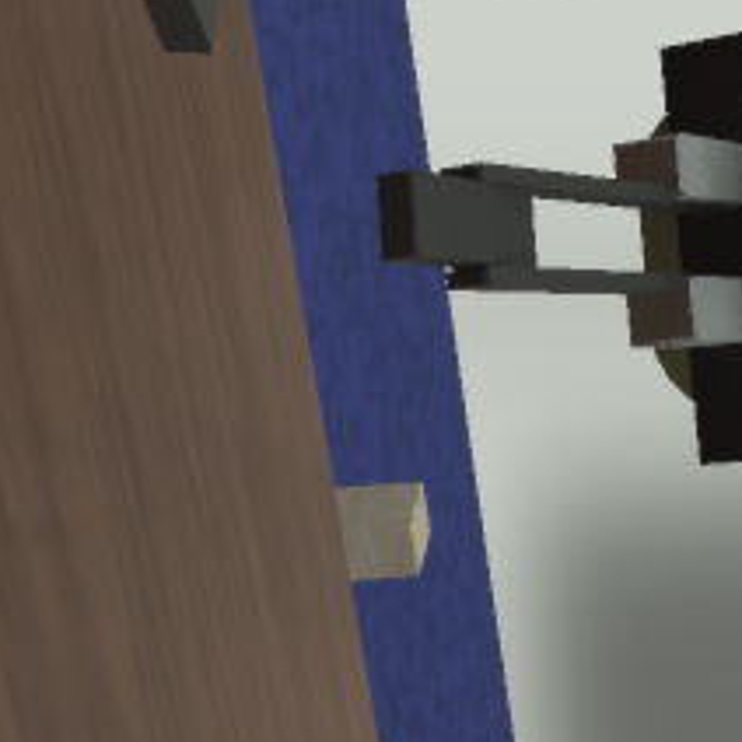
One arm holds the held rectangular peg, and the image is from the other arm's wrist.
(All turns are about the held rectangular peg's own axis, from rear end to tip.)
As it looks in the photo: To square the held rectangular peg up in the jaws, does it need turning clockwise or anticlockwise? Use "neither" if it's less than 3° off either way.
neither
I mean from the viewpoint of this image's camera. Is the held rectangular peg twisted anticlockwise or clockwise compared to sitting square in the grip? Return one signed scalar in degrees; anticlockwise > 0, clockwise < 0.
0
